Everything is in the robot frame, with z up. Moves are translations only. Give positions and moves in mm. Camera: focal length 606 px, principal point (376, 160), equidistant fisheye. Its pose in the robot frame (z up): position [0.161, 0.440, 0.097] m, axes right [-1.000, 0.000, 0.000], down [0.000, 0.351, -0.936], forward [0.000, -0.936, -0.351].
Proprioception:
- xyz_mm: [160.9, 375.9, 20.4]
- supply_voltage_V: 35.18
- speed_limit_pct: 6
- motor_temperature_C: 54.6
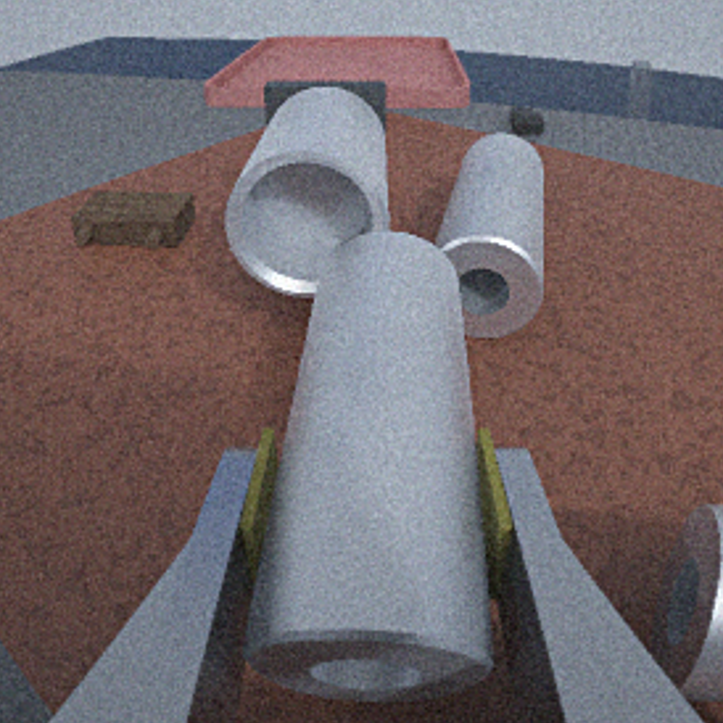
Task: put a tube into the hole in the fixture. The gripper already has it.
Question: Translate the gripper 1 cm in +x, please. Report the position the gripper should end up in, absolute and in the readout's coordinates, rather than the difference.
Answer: [170.9, 375.9, 20.4]
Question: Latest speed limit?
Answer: 6%
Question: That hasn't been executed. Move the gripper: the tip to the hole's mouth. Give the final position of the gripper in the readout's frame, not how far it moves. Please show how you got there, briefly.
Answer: Now at [160.9, 375.9, 20.4]
Move by [18.5, -11.3, 9.3]
x: 160.9 + 18.5 = 179.4
y: 375.9 - 11.3 = 364.6
z: 20.4 + 9.3 = 29.7
Final answer: [179.4, 364.6, 29.7]
